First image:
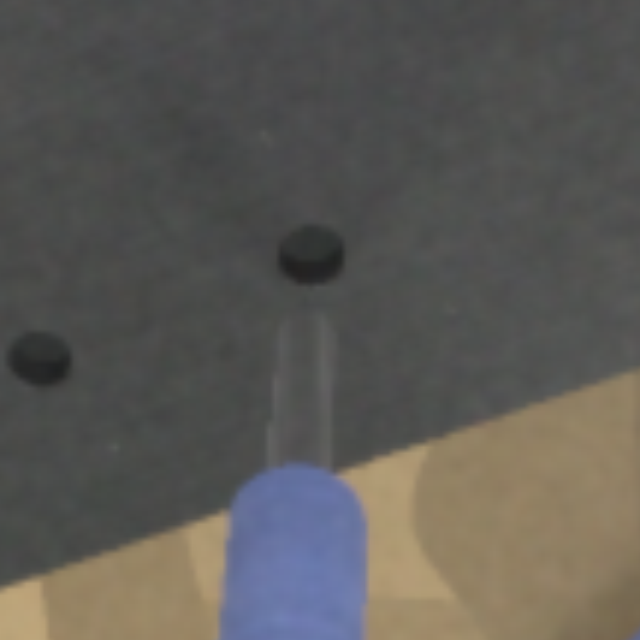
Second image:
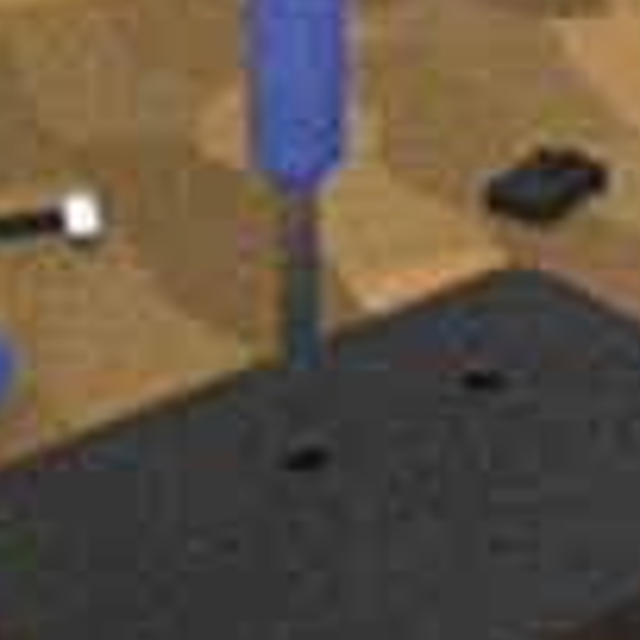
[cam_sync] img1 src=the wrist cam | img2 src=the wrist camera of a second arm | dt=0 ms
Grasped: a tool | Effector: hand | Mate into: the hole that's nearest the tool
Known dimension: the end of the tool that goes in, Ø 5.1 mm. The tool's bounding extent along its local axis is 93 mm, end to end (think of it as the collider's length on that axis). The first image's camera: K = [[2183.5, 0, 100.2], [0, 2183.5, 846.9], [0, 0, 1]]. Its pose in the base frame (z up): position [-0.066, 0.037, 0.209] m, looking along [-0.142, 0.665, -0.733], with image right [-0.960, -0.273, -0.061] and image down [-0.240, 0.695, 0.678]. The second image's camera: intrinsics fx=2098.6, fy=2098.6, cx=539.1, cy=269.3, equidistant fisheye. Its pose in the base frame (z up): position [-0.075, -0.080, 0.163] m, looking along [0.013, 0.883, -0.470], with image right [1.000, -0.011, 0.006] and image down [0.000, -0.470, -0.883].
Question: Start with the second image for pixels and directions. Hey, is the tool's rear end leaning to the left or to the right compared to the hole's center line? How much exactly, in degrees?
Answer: 2 deg right
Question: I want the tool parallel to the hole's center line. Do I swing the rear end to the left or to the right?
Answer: Left
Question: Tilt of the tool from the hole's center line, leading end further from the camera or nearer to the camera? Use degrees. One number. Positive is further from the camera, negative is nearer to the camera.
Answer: 0
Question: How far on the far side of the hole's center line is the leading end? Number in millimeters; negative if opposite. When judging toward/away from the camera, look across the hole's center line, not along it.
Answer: 3.3
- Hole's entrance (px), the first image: (311, 258)
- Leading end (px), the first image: (307, 296)
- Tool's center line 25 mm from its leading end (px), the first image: (300, 446)
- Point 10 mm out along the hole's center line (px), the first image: (312, 314)
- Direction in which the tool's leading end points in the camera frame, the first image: [0.09, -0.68, 0.73]
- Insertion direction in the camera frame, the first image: [0.06, -0.68, 0.73]
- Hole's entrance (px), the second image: (305, 457)
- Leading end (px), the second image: (301, 436)
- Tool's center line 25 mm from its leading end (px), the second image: (296, 248)
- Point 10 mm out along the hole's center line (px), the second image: (300, 384)
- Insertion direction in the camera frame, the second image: [-0.01, 0.88, 0.47]
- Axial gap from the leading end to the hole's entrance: 0.8 mm
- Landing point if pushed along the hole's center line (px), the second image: (301, 442)
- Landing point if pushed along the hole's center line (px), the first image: (307, 291)
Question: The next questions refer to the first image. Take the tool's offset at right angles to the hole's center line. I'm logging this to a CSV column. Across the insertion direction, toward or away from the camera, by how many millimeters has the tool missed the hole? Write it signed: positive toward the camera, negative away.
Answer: -3.3
